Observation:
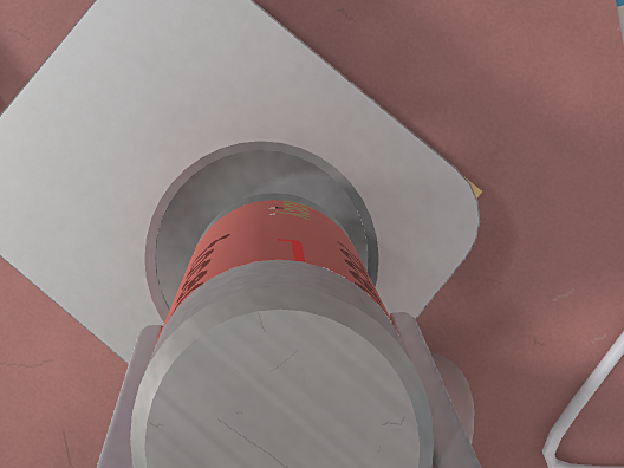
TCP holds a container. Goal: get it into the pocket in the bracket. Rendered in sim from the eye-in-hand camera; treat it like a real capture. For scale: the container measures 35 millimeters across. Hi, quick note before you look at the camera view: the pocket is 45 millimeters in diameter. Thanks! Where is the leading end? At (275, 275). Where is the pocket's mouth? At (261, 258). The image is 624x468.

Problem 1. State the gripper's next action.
It's lined up and straight, so push it straight in.
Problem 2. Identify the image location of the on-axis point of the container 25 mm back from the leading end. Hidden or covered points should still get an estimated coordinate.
(276, 312)
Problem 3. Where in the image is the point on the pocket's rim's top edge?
(261, 150)
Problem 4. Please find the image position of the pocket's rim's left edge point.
(154, 257)
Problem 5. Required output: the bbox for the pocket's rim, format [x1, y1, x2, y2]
[154, 151, 368, 366]
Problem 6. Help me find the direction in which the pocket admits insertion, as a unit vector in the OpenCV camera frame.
[0.02, 0.02, 1.00]
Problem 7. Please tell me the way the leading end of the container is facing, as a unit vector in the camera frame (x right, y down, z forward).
[0.03, 0.02, 1.00]
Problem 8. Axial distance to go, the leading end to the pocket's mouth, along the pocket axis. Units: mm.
Can't tell exactly when looking along the axis: about 0 to 13 mm. A side view would settle it.
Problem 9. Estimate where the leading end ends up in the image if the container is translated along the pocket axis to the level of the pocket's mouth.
(275, 275)
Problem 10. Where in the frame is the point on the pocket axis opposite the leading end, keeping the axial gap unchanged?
(261, 258)
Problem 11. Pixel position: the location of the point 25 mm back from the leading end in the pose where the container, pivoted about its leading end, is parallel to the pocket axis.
(277, 312)
